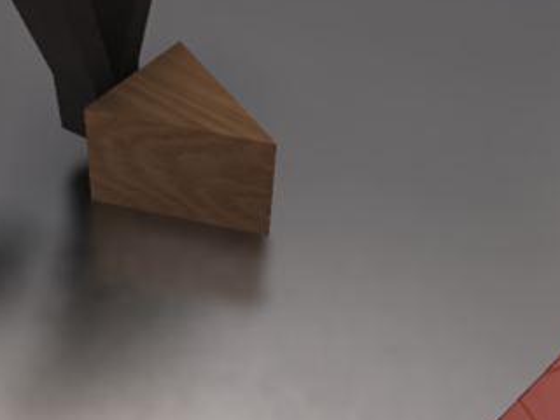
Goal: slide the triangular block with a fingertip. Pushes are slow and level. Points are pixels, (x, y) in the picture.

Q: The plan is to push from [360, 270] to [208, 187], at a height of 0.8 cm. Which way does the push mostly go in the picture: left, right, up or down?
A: left

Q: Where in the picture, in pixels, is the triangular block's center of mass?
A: [178, 142]

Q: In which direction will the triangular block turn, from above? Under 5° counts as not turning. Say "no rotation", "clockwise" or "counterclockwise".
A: no rotation
